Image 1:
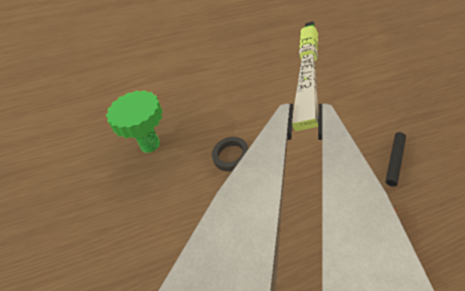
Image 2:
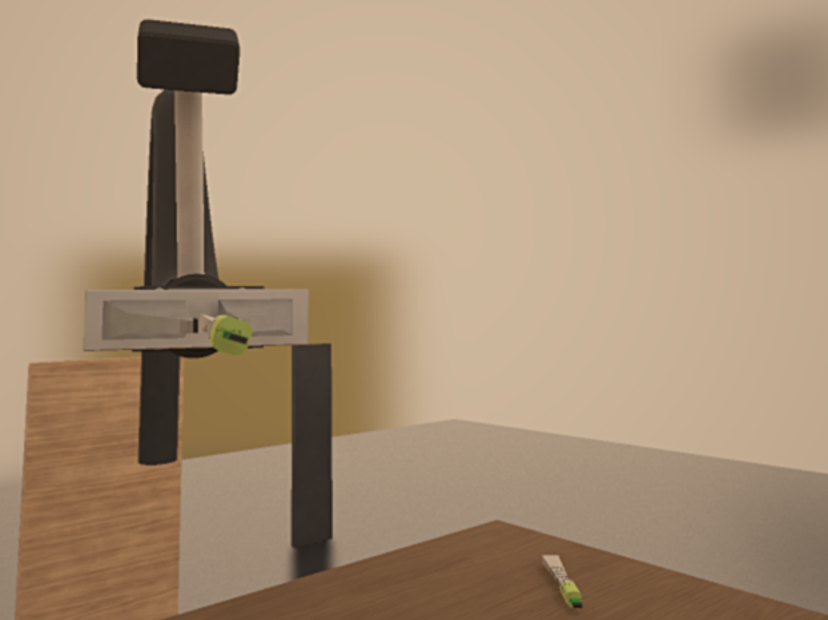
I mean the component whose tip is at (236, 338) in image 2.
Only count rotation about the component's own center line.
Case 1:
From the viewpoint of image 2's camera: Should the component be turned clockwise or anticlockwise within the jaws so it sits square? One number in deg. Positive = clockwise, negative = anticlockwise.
-18
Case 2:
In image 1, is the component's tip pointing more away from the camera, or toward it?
Away
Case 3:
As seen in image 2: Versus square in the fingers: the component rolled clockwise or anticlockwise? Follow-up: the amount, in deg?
18° clockwise
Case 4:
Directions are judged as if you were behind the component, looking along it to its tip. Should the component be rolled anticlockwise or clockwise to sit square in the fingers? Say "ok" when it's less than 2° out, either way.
Clockwise
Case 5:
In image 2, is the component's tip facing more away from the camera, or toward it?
Toward
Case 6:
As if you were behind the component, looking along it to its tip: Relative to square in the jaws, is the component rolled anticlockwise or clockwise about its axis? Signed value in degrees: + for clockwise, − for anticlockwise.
-18
